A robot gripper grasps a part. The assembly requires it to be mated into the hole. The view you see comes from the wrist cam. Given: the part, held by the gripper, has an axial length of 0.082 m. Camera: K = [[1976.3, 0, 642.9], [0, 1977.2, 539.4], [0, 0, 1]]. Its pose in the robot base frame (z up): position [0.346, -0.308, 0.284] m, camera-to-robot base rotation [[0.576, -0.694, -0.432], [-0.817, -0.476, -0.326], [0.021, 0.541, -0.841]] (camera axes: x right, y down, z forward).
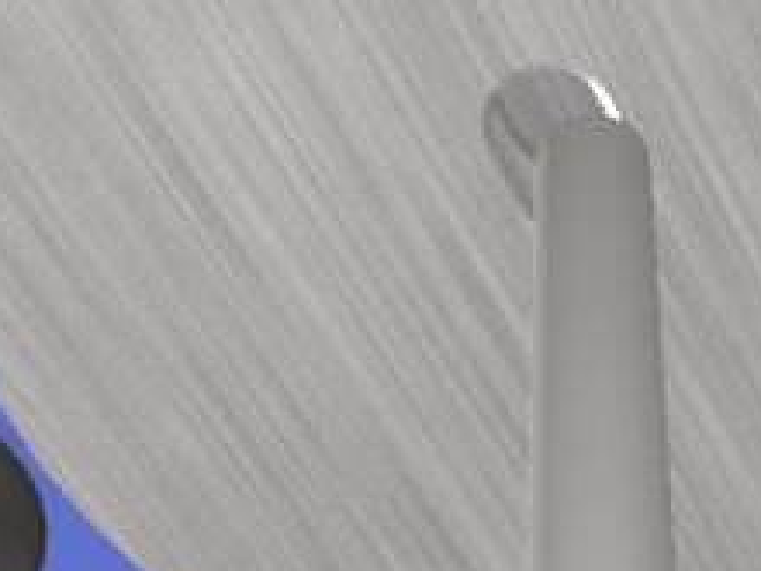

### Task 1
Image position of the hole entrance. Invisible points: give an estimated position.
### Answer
(561, 151)
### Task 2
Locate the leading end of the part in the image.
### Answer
(593, 190)
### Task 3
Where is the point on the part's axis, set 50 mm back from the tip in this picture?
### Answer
(599, 517)
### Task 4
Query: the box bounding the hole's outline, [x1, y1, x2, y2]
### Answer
[491, 71, 631, 227]
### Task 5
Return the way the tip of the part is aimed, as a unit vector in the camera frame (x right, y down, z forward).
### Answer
[-0.03, -0.67, 0.74]
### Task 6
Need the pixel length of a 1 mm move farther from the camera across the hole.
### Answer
9.0
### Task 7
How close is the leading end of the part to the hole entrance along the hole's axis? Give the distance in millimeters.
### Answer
13 mm
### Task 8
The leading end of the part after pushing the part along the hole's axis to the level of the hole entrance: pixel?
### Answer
(585, 146)
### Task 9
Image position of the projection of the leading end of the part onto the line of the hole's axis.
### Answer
(568, 194)
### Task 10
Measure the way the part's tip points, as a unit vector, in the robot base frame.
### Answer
[0.12, 0.10, -0.99]
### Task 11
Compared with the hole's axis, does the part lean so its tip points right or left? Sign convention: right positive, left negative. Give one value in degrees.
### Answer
+5
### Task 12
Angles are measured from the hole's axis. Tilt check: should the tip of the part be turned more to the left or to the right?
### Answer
left
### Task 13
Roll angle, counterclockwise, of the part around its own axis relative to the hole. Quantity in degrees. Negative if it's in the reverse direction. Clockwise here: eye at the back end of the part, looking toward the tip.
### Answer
-26
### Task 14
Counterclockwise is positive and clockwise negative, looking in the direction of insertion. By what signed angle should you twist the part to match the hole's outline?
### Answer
+26°
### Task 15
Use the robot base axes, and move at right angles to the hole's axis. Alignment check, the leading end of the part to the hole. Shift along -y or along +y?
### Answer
+y
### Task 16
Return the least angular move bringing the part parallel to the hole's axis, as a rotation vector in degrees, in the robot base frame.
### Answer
[-4, 11, 1]
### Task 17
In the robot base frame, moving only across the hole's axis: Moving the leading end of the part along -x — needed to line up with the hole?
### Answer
Yes
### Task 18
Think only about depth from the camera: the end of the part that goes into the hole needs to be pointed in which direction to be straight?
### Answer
Away from the camera
